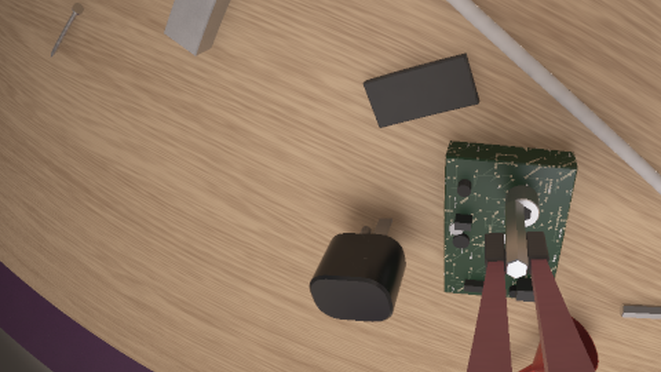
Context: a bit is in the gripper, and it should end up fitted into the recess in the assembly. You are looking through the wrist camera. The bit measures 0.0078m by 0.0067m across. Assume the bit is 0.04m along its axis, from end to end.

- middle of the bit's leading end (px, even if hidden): [514, 208]
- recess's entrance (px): [522, 213]
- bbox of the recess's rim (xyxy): [512, 205, 531, 221]
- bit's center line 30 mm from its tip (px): [516, 251]

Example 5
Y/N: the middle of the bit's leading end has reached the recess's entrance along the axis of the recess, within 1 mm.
yes
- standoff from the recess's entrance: 0 mm
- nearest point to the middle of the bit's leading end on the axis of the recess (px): [522, 214]
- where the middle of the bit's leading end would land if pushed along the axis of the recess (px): [514, 207]
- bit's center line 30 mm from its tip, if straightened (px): [513, 259]

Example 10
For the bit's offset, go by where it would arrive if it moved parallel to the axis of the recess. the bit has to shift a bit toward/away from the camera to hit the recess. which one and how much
away, 3 mm

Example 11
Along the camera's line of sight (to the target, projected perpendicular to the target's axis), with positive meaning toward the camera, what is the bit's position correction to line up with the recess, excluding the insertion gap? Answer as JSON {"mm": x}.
{"mm": -3}

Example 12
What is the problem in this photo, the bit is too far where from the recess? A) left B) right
A

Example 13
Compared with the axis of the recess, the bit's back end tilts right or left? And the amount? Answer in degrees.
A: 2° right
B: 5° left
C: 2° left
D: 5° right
A

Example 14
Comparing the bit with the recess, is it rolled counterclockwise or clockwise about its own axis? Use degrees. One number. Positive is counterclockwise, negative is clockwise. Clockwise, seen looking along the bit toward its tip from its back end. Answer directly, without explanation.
0

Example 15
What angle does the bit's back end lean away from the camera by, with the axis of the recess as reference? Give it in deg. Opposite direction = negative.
-6

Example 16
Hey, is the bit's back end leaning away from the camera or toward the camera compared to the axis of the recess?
toward
